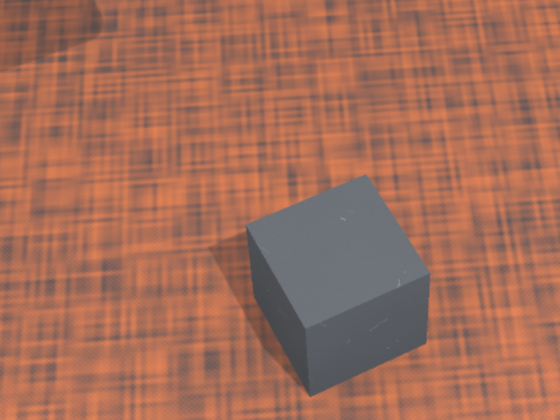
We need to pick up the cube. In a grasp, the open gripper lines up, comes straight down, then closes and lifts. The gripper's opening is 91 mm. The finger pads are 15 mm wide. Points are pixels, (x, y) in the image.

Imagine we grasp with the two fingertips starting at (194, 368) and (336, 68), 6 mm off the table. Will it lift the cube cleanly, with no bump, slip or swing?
No.
